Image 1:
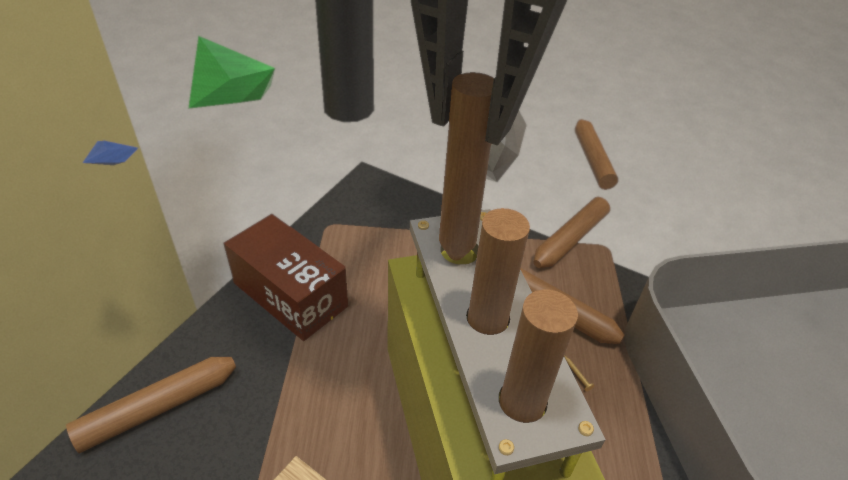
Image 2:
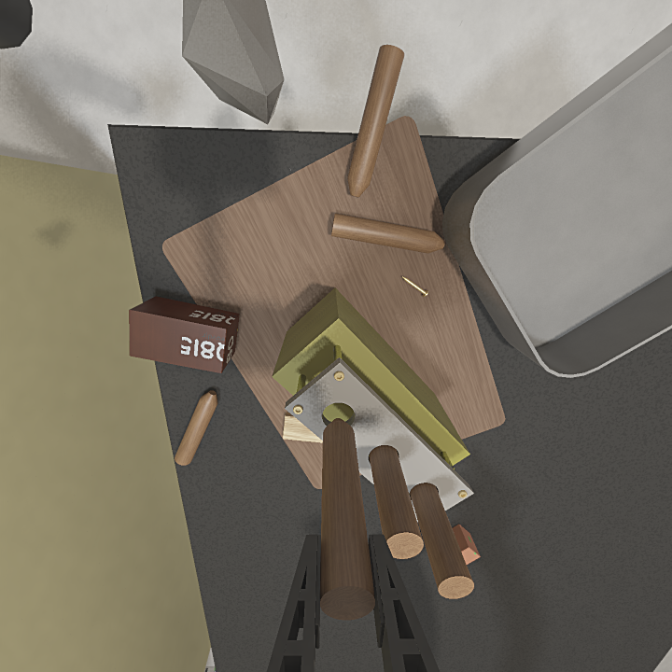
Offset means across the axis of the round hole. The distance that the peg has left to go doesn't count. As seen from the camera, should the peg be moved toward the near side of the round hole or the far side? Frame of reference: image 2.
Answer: near
